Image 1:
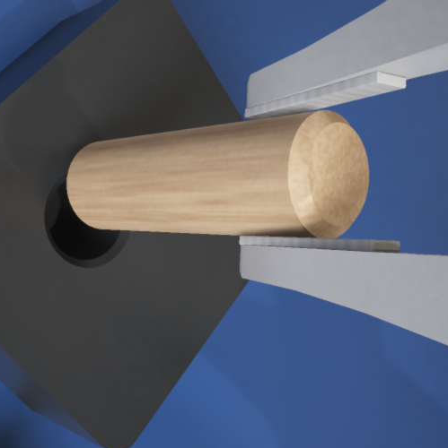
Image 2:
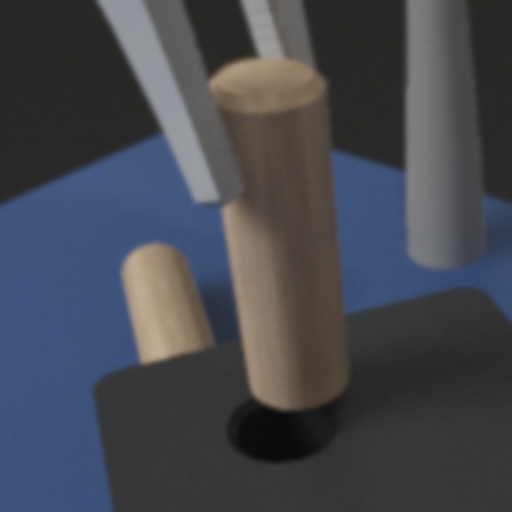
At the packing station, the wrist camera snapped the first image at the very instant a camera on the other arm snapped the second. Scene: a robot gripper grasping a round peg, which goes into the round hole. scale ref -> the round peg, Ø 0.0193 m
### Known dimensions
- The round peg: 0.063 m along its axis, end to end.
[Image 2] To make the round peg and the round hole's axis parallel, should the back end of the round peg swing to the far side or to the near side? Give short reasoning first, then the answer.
Tip at (300, 385)
50 mm back along its center line: (272, 149)
If it were straight, that would be at (264, 147)
The difference has a component of 3.2 px to the near side
At about 2.45 px/mm, that's 3.2 / 2.45 = 1.3 mm
Its back end leans asin(1.3 / 50) = 1° that way, so its tip points to the far side
So: far side
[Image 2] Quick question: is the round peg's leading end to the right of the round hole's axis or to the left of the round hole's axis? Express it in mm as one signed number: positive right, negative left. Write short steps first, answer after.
Tip at (300, 385), round hole at (286, 422)
Gap along the axis ≈ 4.0 mm
Pushed straight in, it lands at (303, 401)
Its miss has a component of 20.1 px right
Scale that way ≈ 5.17 px/mm
Offset = 20.1 / 5.17 = 3.9 mm
So: +3.9
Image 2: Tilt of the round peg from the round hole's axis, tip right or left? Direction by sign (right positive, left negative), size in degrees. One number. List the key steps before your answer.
Tip at (300, 385)
50 mm back along its center line: (272, 149)
If it were straight, that would be at (264, 147)
The difference has a component of 7.4 px right
At about 6.09 px/mm, that's 7.4 / 6.09 = 1.2 mm
Its back end leans asin(1.2 / 50) = 1° that way, so its tip points left
So: -1
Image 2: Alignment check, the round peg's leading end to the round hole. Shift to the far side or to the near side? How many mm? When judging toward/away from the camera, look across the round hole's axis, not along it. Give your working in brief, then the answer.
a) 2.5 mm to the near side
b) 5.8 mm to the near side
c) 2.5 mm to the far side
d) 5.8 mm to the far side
Image 2: tip at (300, 385), round hole at (286, 422)
Image 1: tip at (99, 185), round hole at (90, 217)
Let g be the gap along the axis, d the offset away from image 2's camera, and s the offset to the right in image 2
s ≈ 3.9 mm
In image 2 it looks 6.7 mm out along the axis: 0.78 g + 0.63 d - 0.01 s = 6.7
In image 1 it looks 2.0 mm out along the axis: 0.52 g - 0.48 d + 0.7 s = 2.0
Solving: g = 4.0 mm, d = 5.8 mm
So: b
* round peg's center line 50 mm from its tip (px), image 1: (274, 177)
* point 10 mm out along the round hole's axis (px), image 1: (114, 217)
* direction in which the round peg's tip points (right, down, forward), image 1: [-0.66, -0.02, 0.75]
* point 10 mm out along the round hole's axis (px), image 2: (279, 381)
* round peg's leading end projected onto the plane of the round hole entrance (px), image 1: (90, 186)
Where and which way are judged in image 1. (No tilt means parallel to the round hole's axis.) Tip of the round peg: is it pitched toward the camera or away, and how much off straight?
Toward, 2°
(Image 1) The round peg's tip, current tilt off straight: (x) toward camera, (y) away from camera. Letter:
x
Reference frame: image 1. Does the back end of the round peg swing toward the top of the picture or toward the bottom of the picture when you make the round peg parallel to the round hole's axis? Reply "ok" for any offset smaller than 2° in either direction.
ok
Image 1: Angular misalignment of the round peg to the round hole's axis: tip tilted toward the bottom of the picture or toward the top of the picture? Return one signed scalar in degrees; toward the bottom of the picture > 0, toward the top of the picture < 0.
-1
